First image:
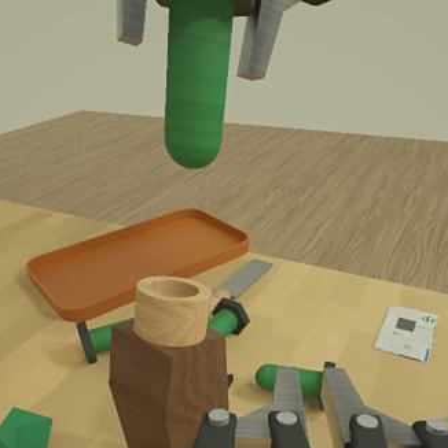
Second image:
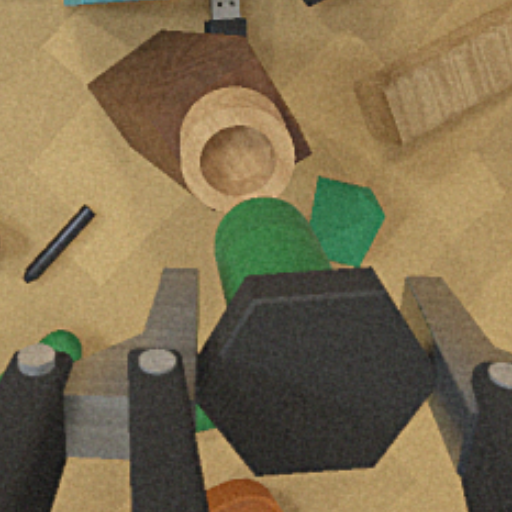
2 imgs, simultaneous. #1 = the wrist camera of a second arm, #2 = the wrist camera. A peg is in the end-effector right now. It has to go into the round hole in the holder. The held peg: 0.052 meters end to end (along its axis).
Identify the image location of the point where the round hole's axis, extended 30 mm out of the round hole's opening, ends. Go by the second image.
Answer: [248, 211]
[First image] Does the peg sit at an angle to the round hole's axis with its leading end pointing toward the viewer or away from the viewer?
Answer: away
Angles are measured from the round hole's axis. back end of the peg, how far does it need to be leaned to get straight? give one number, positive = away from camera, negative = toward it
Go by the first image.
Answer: +2°
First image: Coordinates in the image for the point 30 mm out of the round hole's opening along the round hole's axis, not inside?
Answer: [183, 208]
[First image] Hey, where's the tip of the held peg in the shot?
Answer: [191, 168]
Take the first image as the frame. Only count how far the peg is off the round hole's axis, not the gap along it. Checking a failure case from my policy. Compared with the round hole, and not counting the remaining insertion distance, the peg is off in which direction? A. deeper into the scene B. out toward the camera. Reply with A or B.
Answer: B
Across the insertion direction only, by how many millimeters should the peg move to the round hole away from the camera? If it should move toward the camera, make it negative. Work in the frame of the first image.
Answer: +3.3 mm
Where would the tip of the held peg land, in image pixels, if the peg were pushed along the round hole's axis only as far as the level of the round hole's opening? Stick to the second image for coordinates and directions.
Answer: [238, 148]
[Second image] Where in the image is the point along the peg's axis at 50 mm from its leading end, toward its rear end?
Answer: [314, 380]
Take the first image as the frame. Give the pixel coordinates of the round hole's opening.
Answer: [174, 288]
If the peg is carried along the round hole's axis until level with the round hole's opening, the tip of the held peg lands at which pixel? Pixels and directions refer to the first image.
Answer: [177, 291]
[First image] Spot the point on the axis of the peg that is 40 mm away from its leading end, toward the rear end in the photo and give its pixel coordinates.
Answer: [200, 24]
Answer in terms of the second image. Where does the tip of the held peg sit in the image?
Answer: [256, 225]
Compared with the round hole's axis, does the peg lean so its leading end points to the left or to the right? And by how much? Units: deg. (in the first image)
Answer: right, 3°
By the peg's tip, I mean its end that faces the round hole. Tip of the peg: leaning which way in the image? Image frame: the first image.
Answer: Right
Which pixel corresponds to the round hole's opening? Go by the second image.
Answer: [237, 161]
